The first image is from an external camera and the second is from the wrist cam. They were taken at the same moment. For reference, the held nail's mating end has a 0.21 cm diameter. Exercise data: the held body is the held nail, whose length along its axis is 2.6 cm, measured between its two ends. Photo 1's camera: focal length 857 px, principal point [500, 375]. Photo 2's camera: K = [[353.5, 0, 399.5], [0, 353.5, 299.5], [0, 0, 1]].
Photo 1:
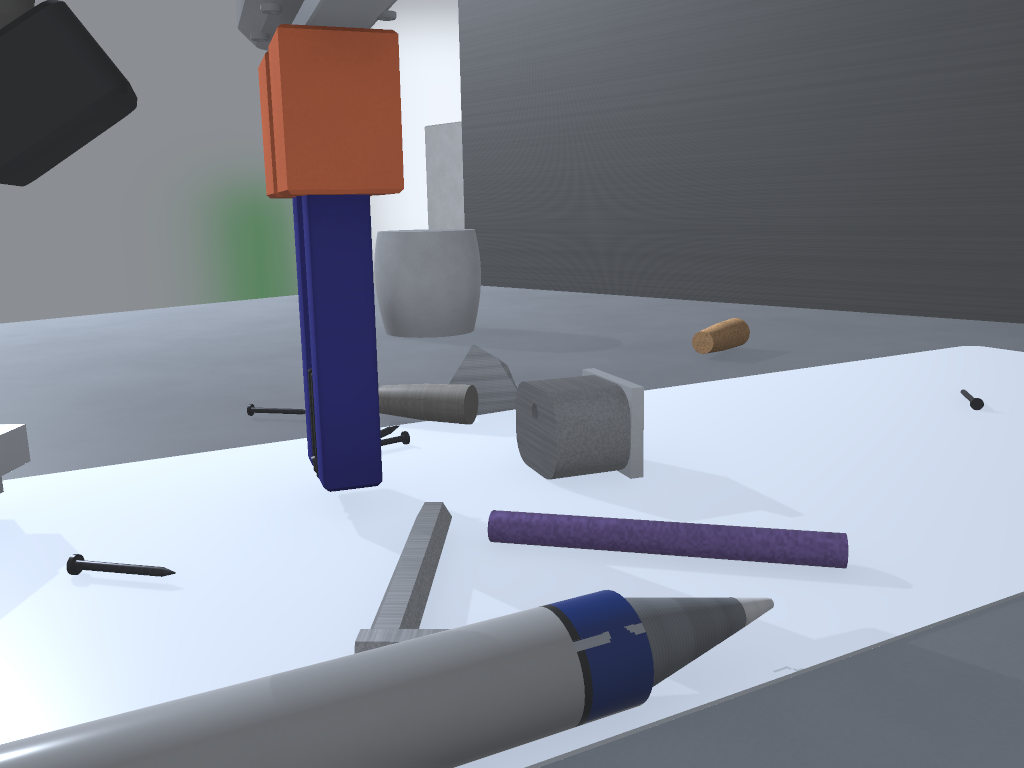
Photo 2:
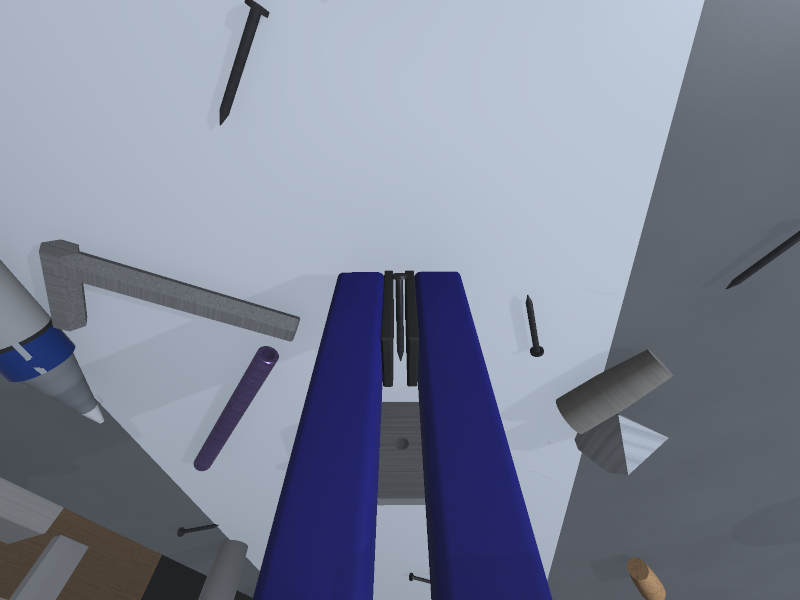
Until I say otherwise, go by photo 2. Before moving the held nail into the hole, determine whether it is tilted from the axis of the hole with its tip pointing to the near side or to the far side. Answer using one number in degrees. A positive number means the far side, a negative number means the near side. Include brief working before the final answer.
If it were straight, the held nail would be seen about 45° from end-on
It's seen about 64° from end-on
Its tail end leans 64 - 45 = 19° to the far side, so its tip points to the near side
So: -19
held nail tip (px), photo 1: [399, 425]
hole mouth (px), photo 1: [534, 411]
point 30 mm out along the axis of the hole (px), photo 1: [439, 422]
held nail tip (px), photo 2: [400, 361]
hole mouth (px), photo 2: [402, 443]
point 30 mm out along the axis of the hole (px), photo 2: [401, 387]
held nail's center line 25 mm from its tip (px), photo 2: [399, 278]
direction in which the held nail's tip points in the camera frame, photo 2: [0.02, 0.96, 0.27]
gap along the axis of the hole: 41.8 mm
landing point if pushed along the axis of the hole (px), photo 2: [401, 444]
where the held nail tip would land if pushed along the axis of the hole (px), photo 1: [535, 411]

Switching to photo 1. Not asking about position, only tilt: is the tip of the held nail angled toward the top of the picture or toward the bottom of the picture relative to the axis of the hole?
up

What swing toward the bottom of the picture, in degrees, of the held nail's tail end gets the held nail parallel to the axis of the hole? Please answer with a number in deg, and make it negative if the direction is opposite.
-19
